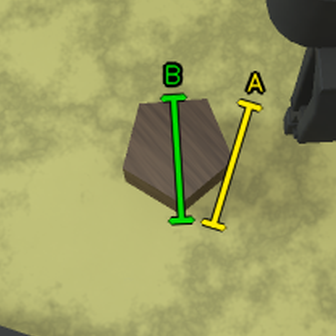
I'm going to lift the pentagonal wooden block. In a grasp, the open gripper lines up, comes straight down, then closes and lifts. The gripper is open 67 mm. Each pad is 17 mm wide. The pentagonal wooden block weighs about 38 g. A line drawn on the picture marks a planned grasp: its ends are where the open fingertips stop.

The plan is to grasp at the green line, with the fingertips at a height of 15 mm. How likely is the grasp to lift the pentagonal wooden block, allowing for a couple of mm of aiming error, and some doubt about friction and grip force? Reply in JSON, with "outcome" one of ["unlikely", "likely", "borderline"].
{"outcome": "likely"}
